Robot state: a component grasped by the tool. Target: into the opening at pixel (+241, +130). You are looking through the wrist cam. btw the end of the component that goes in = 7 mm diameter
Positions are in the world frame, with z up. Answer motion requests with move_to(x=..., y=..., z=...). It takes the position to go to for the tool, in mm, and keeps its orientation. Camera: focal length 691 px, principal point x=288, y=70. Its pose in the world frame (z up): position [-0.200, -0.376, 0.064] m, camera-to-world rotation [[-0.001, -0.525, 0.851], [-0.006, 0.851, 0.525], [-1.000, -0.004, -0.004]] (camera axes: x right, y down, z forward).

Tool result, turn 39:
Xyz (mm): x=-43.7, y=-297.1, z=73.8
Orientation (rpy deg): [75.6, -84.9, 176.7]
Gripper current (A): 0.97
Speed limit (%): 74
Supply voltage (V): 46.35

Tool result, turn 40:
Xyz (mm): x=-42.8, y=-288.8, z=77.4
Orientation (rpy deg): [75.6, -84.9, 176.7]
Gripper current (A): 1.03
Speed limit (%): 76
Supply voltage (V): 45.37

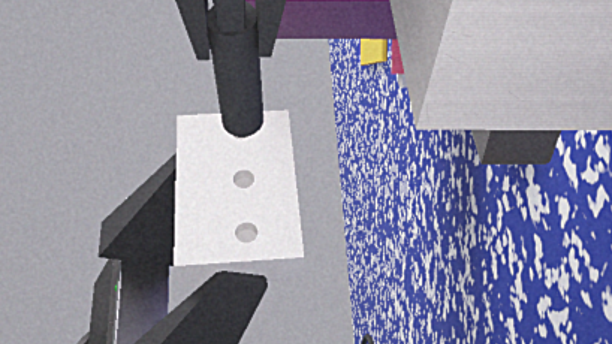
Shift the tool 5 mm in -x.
move_to(x=-47.8, y=-288.8, z=77.4)

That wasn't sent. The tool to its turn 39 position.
move_to(x=-43.7, y=-297.1, z=73.8)

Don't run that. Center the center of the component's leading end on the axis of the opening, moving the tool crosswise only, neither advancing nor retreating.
move_to(x=-23.3, y=-295.1, z=79.8)
